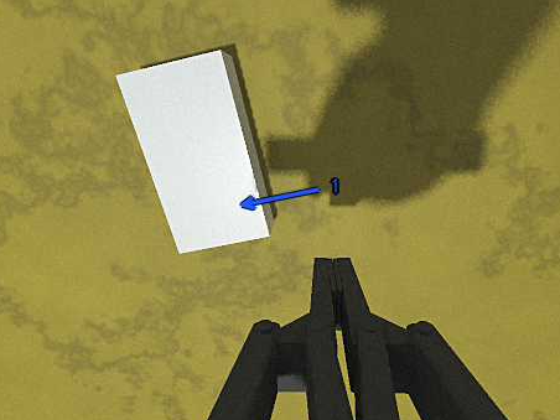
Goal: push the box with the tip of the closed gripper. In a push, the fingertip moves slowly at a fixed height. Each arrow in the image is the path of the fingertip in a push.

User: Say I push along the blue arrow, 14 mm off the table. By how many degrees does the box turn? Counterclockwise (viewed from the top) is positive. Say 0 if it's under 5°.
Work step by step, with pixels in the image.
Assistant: The push goes from (317, 189) to (243, 204).
In the image, it goes mostly left.
The center of mass is at (205, 157).
The push's line passes below the center of mass.
Pushing left, below the center of mass, turns it clockwise.
Answer: -18
